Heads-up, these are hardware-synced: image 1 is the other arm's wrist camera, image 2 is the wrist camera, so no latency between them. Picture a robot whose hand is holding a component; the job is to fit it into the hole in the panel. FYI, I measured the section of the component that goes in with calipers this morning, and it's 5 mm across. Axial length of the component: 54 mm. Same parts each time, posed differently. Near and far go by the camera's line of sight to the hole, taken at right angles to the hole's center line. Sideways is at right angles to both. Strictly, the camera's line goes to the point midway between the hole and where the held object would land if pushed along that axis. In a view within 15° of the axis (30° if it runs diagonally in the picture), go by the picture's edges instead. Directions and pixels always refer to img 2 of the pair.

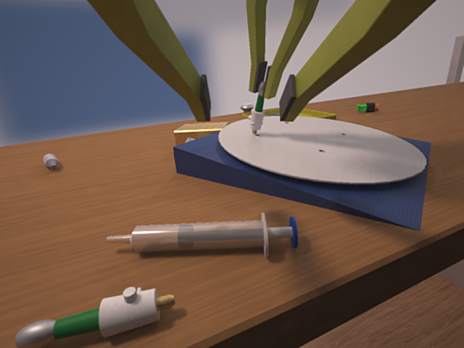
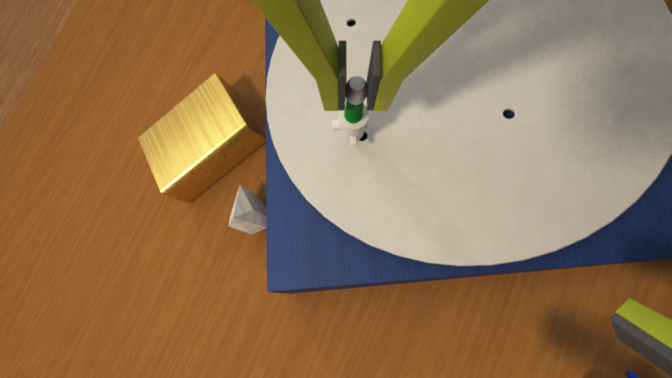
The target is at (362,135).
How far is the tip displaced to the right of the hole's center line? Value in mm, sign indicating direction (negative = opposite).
-4.9
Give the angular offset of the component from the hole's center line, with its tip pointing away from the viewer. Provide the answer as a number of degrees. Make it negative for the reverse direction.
10
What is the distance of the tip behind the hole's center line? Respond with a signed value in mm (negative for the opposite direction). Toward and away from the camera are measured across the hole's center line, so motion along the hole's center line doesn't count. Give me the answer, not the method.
2.2
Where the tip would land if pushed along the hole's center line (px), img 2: (351,135)
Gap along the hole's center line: 0.5 mm

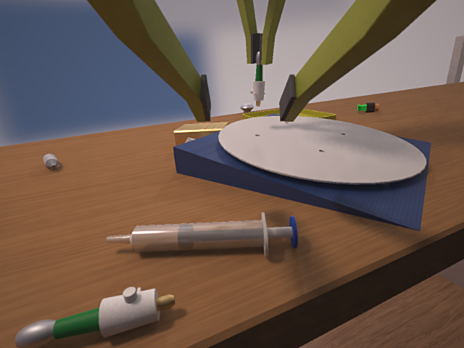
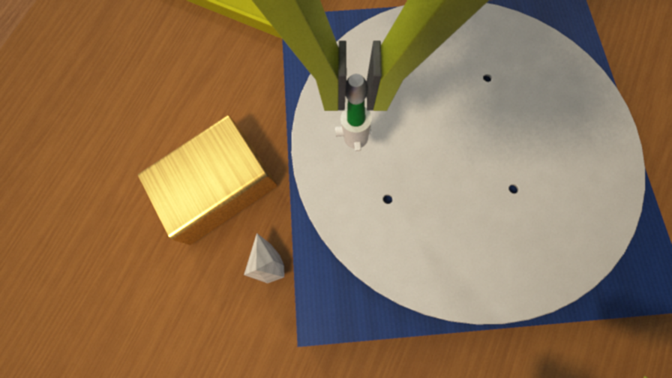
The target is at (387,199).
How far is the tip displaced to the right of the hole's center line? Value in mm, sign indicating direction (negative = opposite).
-22.7
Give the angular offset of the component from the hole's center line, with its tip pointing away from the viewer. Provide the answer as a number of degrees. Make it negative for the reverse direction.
1
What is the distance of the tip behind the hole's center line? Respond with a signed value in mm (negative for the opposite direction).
15.4
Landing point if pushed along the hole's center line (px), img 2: (353,161)
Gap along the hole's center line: 24.0 mm

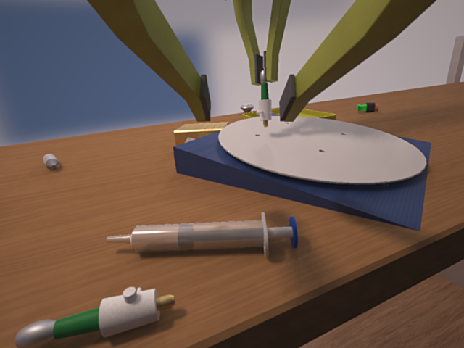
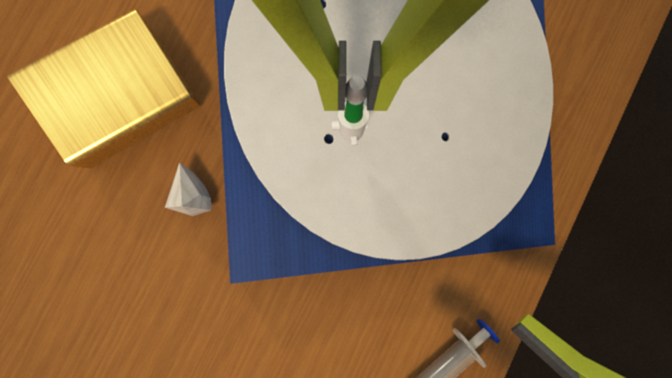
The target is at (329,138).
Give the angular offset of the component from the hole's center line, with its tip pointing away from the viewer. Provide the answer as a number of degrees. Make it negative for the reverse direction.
10
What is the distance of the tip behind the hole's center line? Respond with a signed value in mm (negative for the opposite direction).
7.8
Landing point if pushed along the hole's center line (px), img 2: (344,137)
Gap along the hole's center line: 10.2 mm

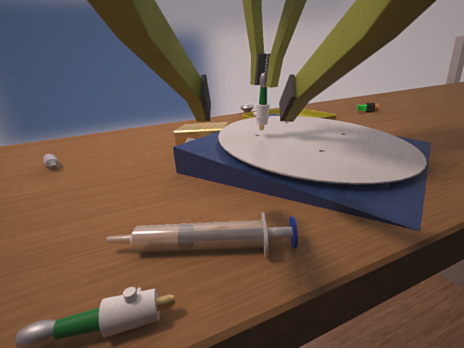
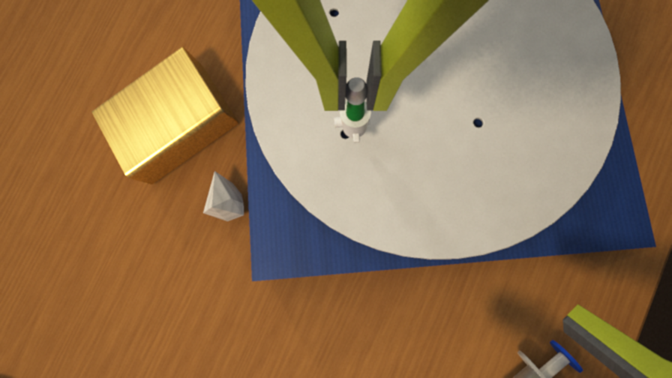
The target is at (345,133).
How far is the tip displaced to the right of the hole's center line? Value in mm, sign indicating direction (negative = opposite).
4.4
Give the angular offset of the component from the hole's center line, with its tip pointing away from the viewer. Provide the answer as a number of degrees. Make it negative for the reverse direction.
2
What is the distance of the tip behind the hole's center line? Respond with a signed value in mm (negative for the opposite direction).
-0.3
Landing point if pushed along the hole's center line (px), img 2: (354,135)
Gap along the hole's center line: 6.5 mm

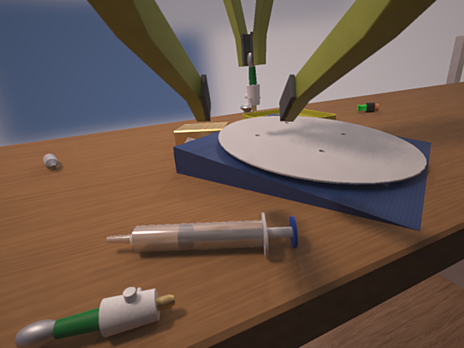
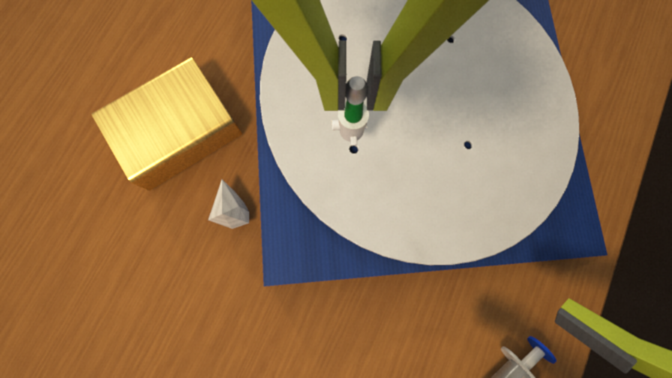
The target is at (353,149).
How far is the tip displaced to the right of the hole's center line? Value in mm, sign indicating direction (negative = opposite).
-4.7
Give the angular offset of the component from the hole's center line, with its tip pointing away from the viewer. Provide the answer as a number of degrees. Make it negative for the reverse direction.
5
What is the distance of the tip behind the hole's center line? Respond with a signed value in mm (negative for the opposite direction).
-3.6
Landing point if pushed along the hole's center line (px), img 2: (343,150)
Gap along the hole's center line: 23.3 mm

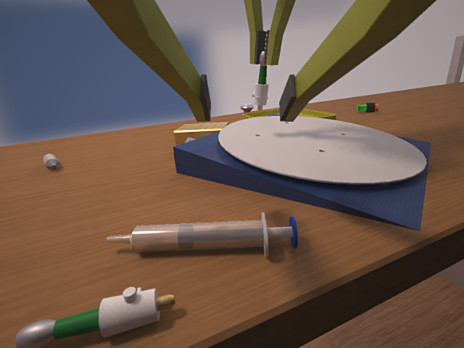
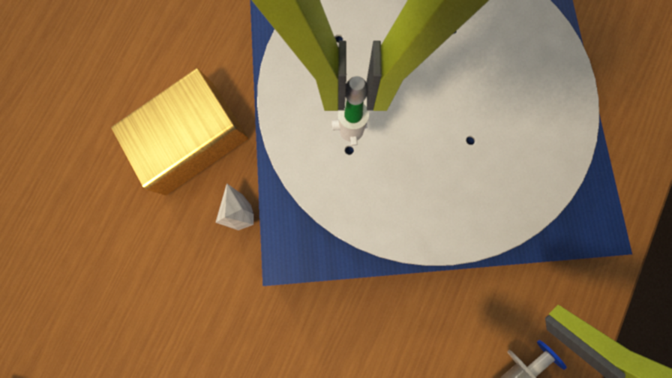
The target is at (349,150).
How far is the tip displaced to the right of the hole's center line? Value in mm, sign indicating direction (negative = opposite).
0.0
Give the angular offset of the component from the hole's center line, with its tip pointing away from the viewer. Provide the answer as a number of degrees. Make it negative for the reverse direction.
0
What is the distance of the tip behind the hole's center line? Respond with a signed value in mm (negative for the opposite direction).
0.0
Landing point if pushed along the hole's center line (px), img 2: (349,150)
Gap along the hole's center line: 24.5 mm
